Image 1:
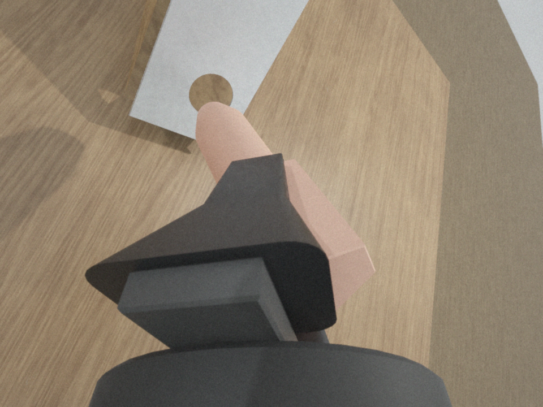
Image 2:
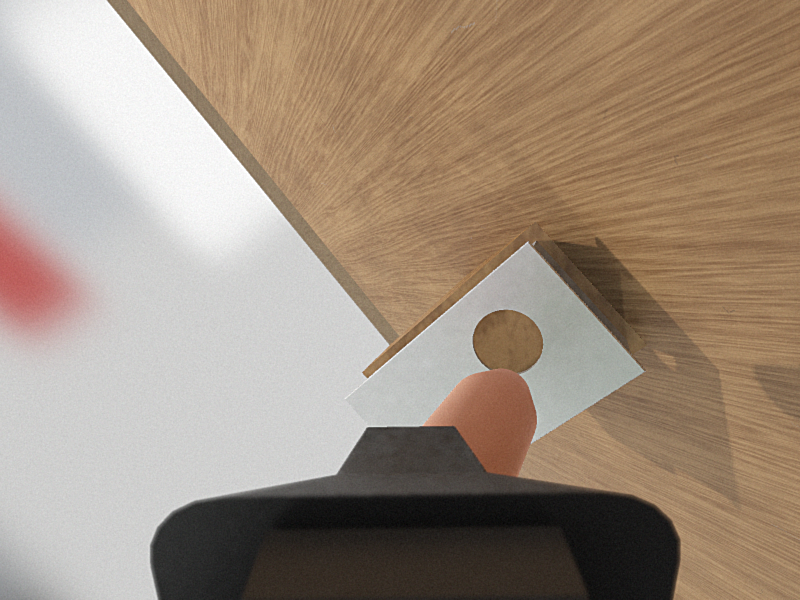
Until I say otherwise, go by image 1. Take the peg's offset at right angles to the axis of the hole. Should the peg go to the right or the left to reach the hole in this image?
The right
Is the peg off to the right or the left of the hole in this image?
The left
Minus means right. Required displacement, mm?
-3.4 mm
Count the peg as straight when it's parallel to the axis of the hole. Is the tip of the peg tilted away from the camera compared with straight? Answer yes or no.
no
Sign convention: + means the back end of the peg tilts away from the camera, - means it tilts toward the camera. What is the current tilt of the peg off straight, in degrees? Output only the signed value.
+1.7
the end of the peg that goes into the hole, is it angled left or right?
left
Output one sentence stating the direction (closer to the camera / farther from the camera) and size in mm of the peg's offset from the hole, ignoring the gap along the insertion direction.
The peg is 4.9 mm closer to the camera.
